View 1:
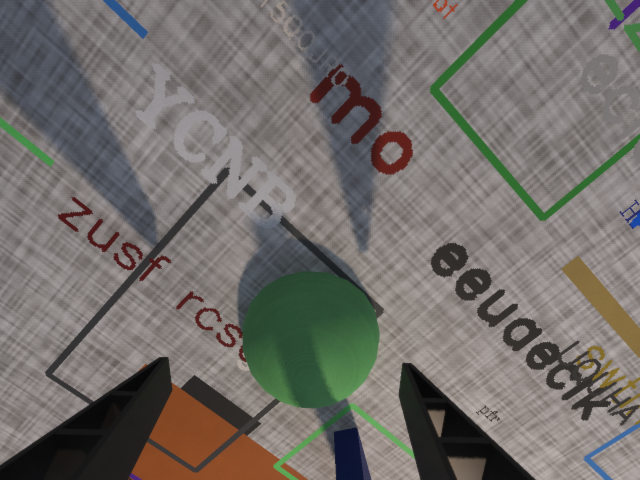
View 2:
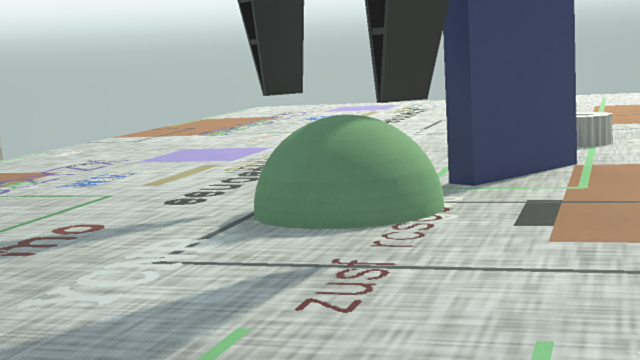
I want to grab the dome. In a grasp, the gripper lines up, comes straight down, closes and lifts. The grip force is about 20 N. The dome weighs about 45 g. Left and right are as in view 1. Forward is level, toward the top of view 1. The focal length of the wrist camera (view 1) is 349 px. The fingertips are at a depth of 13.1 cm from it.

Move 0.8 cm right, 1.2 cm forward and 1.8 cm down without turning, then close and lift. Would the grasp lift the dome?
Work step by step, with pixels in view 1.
Open fingertips: (204, 320) and (413, 325)
Their height above the table: 2.2 cm
Way in: clear.
The fingers overlap it by 0.9 cm from their tips.
They meet a corner or a slope.
That's too steep for friction to hold.
Answer: No

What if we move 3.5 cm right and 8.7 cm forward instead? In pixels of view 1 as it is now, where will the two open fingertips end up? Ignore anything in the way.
(250, 129) and (538, 138)

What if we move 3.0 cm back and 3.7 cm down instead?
(208, 373) and (379, 377)

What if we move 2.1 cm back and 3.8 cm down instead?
(207, 356) and (380, 360)
